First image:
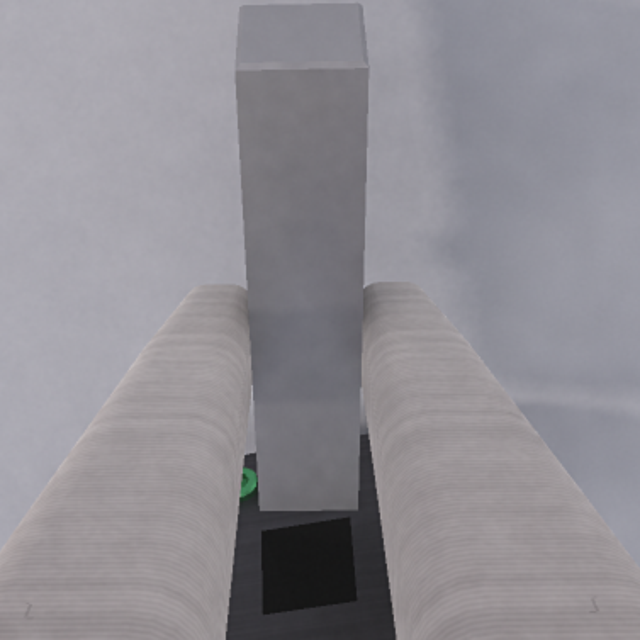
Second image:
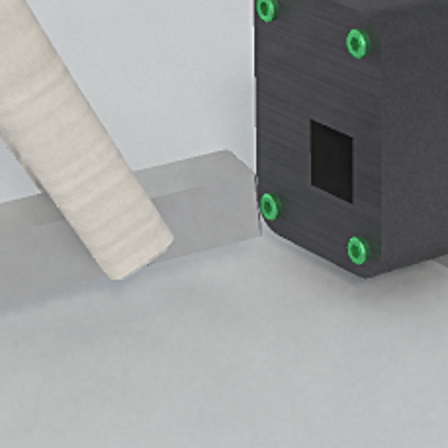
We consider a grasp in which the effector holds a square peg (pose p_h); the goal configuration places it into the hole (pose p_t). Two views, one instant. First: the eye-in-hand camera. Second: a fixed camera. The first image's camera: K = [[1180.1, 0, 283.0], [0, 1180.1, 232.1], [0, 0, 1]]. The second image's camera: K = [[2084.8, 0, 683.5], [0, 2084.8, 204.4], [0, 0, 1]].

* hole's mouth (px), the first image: [307, 564]
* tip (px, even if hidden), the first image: [308, 474]
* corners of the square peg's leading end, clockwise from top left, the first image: [265, 442], [350, 441], [353, 509], [263, 510]
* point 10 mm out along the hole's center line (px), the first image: [290, 524]
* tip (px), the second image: [246, 191]
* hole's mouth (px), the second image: [331, 161]
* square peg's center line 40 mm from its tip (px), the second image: [15, 249]
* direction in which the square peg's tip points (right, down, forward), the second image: [0.84, -0.24, 0.49]
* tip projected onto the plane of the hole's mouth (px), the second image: [319, 173]
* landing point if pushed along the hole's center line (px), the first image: [333, 538]
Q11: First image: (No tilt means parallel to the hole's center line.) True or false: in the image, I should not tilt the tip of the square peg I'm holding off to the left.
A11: True
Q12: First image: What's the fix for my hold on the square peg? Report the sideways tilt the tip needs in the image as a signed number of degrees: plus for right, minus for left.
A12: 13°
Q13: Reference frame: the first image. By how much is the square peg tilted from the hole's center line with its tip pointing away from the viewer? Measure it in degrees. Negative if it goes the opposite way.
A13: -2
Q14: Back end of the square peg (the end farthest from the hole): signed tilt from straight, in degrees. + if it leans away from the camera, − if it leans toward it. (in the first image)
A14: 2°
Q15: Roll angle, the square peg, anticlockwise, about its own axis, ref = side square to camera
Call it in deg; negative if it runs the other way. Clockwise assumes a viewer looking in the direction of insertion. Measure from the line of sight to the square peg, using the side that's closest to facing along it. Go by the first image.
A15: 0
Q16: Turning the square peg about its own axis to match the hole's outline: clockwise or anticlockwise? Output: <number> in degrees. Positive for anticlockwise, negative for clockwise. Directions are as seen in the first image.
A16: 1
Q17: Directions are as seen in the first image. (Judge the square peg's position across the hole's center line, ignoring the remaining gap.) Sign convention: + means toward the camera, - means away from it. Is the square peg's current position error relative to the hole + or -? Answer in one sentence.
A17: The error is -.
